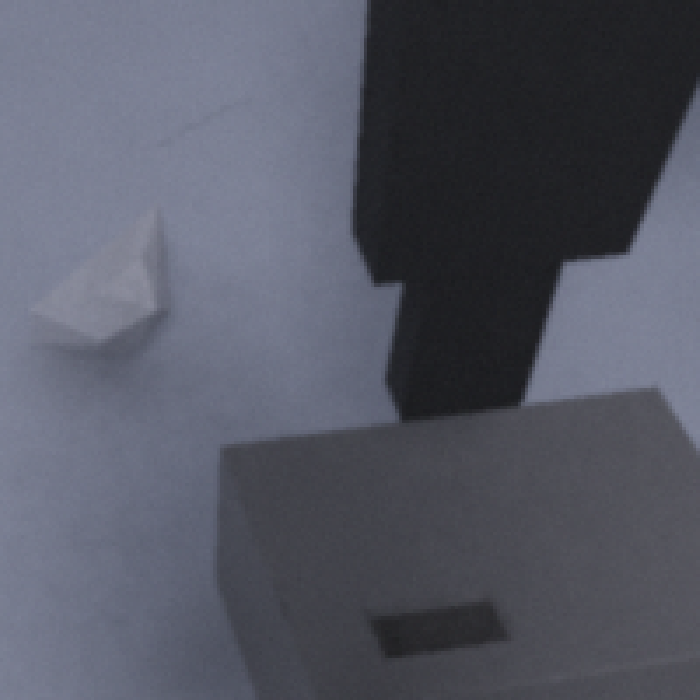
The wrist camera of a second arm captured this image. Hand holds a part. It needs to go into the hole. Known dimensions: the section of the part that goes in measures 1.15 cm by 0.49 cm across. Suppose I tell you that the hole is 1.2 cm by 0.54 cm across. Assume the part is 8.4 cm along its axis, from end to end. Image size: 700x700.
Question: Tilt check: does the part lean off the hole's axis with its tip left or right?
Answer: left

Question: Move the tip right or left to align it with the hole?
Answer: right

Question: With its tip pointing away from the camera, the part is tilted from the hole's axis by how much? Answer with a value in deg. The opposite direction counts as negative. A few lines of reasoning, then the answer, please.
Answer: If it were straight, the part would be seen about 54° from end-on
It's seen about 47° from end-on
Its back end leans 54 - 47 = 7° toward the camera, so its tip points away from the camera
Answer: 7

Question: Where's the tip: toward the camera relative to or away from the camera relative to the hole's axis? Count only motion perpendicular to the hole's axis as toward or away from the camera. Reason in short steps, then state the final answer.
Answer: Tip at x=452, y=396, hole at x=440, y=623
Gap along the axis ≈ 17.5 mm
Pushed straight in, it lands at x=427, y=545
Its miss has a component of 75.9 px away from the camera
Scale that way ≈ 7.2 px/mm
Offset = 75.9 / 7.2 = 10.5 mm
Answer: away
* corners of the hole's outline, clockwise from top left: x=369, y=613, x=491, y=594, x=511, y=634, x=387, y=654
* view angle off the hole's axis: 46°
